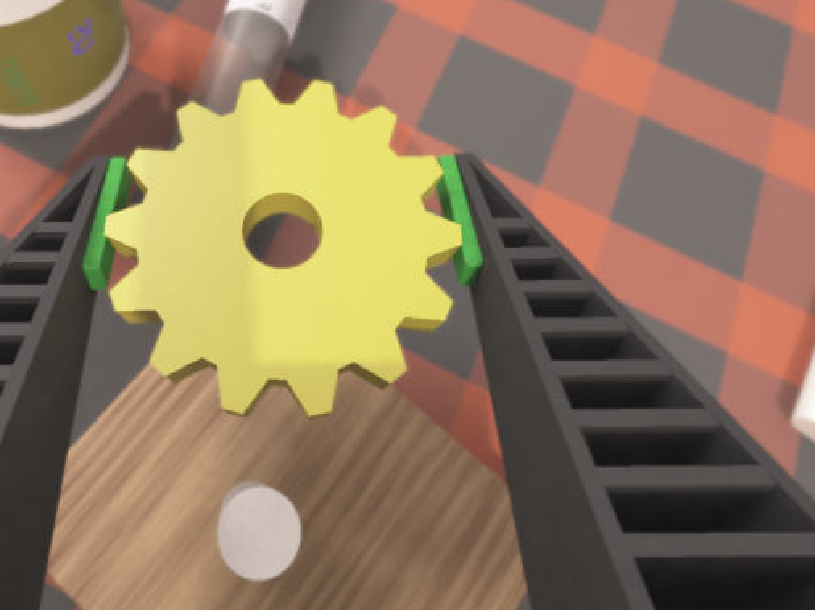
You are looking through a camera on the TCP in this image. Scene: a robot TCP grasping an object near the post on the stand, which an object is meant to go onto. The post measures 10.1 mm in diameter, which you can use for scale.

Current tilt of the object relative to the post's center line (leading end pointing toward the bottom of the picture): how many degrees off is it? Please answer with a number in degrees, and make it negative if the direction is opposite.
0.3

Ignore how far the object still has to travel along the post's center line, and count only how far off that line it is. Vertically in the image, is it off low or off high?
High

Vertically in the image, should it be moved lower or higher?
Lower

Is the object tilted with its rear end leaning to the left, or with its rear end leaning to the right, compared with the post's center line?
left

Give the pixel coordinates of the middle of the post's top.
[259, 532]

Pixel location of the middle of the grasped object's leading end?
[282, 247]

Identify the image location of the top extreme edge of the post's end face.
[260, 487]

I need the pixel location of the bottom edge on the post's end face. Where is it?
[258, 580]

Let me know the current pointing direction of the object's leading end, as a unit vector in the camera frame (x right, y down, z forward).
[0.01, 0.39, 0.92]

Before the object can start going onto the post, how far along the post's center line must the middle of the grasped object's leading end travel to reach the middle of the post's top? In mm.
Can't tell exactly when looking along the axis: roughly 0 to 6 mm. A look from the side would help.

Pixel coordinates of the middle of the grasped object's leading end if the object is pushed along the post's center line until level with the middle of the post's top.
[280, 256]
